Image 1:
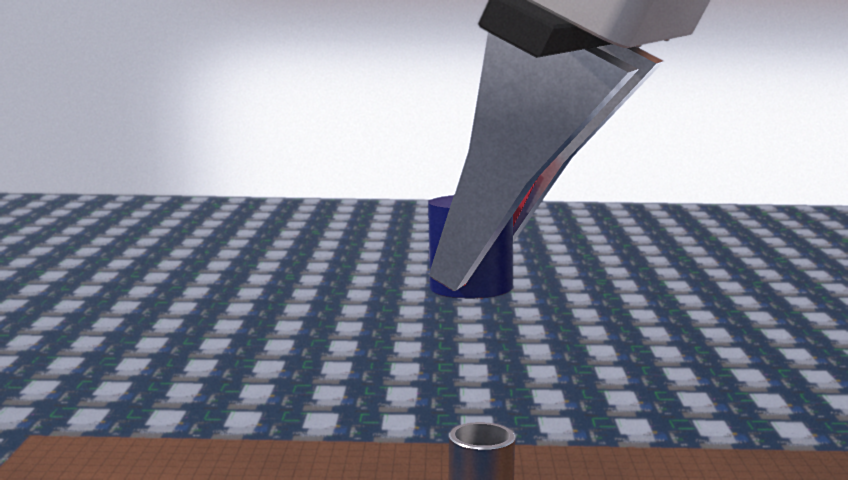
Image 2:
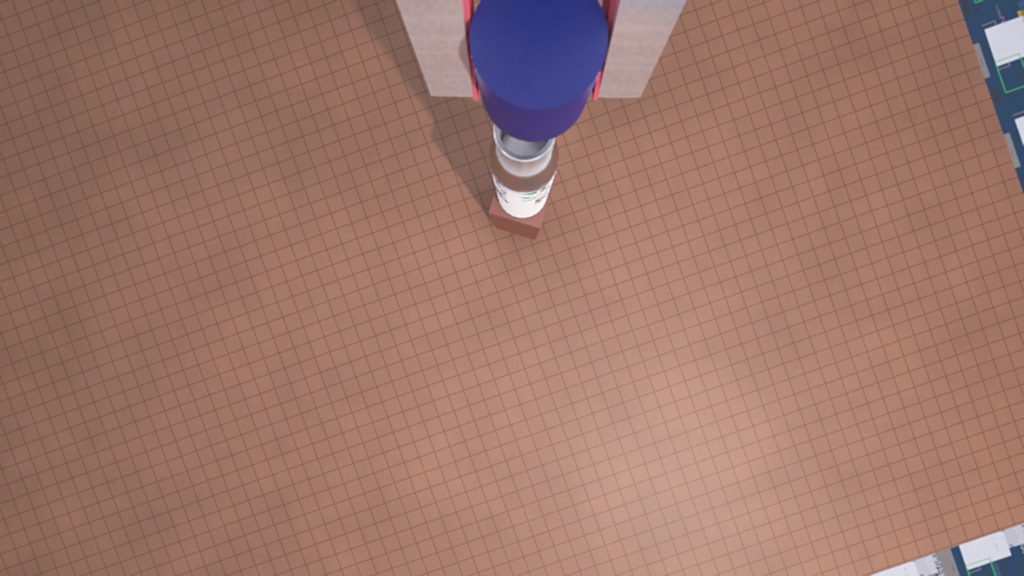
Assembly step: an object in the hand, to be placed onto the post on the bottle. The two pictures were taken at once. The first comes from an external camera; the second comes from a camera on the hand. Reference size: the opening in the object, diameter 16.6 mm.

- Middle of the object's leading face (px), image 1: [471, 288]
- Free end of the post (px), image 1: [482, 434]
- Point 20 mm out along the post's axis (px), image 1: [484, 355]
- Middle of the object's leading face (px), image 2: [534, 87]
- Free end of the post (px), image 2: [525, 129]
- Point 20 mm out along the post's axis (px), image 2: [526, 102]
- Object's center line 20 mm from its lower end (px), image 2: [538, 40]
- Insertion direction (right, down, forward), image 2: [0.01, -0.02, 1.00]
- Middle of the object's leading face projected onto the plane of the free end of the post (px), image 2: [530, 141]
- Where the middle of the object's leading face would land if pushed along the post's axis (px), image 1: [468, 434]
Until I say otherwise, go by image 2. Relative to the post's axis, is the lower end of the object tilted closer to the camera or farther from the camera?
Farther
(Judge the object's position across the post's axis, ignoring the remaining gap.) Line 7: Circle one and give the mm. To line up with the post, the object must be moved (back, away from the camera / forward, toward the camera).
Back, away from the camera, 3 mm
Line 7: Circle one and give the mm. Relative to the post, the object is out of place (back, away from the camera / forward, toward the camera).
Forward, toward the camera, 3 mm
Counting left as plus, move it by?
1 mm
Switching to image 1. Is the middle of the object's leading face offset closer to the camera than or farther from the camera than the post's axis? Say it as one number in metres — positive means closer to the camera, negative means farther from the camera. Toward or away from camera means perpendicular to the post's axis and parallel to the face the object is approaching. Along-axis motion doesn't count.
0.000
